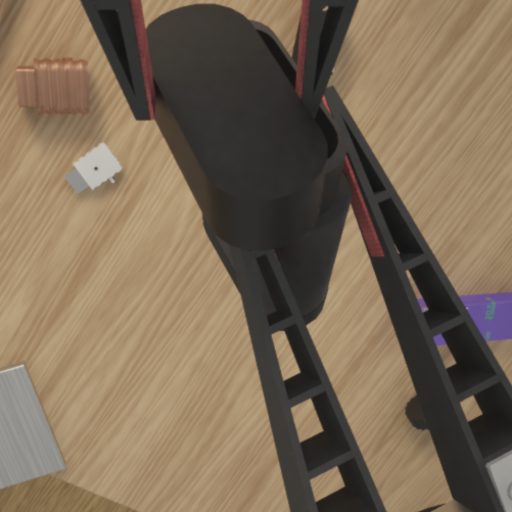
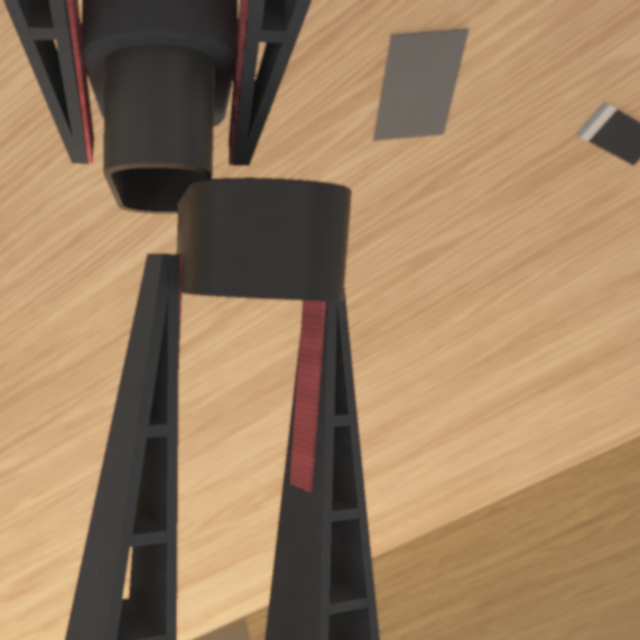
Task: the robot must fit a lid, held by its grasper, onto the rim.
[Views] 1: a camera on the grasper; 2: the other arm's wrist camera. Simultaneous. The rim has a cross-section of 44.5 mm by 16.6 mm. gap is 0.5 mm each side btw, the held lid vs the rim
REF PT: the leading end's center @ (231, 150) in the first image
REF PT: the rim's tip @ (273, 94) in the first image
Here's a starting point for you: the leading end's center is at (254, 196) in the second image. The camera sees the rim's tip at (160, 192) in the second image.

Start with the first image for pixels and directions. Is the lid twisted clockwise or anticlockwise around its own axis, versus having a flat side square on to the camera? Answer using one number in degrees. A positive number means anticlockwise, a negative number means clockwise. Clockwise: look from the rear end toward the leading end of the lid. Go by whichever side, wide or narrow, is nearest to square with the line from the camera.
+22

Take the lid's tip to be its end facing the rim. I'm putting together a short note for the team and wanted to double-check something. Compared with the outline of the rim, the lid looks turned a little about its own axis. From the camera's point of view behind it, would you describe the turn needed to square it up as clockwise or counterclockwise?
Counterclockwise

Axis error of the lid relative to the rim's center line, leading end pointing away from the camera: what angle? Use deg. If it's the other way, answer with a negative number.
-5

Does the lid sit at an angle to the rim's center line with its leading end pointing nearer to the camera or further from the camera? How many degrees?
Nearer, 5°

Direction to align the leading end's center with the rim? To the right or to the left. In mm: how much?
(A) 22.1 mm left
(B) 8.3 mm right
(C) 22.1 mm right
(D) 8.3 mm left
B

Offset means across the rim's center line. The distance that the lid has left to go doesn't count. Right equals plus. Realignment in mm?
8.3 mm

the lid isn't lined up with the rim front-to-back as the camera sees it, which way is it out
forward, toward the camera

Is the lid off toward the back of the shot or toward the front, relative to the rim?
Toward the front

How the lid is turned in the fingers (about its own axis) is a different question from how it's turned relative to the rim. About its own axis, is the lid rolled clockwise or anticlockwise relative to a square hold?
Anticlockwise

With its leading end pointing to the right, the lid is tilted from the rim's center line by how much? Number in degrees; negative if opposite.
+1

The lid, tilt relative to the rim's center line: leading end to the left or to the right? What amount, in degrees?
Right, 1°
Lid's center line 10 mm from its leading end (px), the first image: (230, 114)
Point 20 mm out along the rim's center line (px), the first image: (277, 20)
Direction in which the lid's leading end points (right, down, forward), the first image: [0.02, 0.47, 0.88]
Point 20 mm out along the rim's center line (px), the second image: (158, 311)
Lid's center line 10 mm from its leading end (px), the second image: (250, 261)
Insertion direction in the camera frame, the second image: [0.01, -1.00, -0.08]
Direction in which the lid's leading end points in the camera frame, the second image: [0.04, -0.99, -0.16]
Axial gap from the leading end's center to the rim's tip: 2.4 mm
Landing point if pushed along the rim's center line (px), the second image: (254, 181)
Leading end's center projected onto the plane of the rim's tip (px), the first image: (231, 157)
